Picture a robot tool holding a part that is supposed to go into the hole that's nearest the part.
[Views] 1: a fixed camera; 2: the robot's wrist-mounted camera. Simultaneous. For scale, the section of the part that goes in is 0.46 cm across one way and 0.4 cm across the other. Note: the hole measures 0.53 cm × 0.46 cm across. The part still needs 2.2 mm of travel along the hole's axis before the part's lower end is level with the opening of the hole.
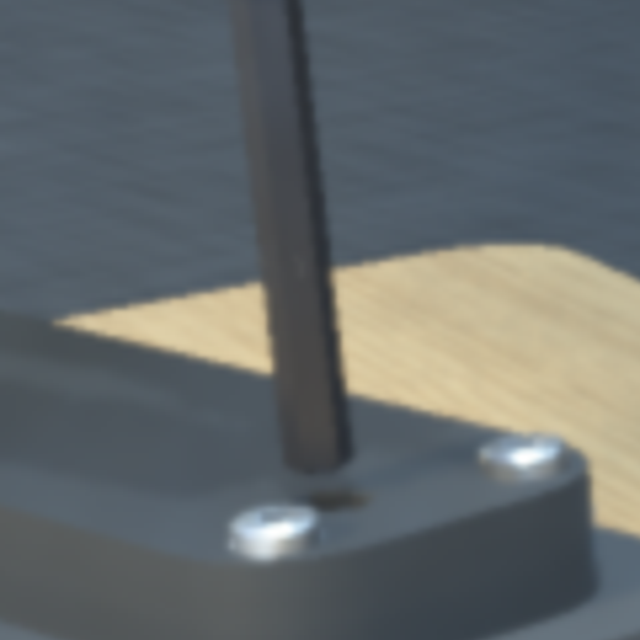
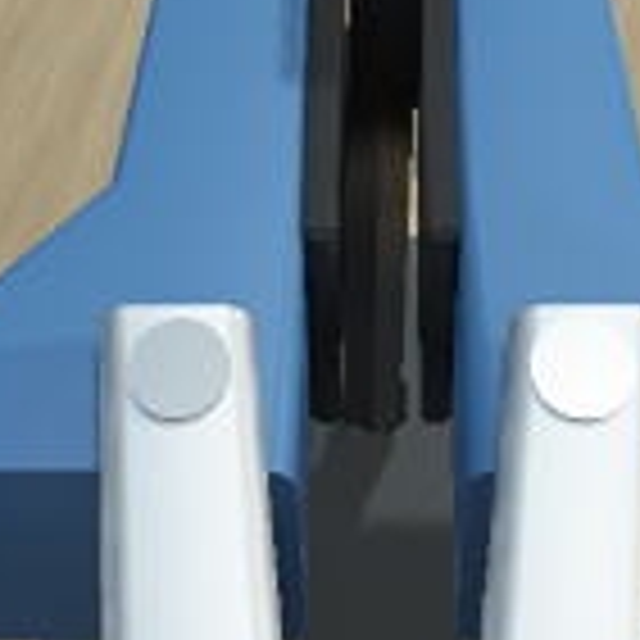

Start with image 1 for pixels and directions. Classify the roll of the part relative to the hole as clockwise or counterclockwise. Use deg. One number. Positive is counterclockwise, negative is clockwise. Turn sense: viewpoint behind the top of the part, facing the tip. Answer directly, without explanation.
-1
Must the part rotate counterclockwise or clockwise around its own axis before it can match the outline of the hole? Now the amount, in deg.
counterclockwise, 1 deg
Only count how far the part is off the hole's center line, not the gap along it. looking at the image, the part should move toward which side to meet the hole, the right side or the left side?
the right side
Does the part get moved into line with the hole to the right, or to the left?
right
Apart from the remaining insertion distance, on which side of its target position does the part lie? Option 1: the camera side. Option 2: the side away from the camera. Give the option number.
2
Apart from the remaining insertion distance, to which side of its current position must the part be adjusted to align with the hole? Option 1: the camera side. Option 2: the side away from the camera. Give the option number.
1
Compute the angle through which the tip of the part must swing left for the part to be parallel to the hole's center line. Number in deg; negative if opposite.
0
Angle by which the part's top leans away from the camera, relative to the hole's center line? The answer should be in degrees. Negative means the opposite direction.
-1
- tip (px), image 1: (319, 465)
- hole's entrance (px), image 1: (334, 500)
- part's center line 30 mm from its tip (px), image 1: (266, 10)
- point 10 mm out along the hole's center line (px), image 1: (317, 350)
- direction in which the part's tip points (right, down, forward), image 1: [0.09, 0.95, 0.30]
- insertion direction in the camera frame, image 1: [0.09, 0.95, 0.29]
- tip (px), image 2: (372, 405)
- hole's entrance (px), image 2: (372, 401)
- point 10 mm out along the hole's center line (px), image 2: (372, 339)
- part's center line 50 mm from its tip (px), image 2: (382, 8)
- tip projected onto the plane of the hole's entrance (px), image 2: (372, 418)
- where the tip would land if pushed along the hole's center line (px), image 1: (323, 497)
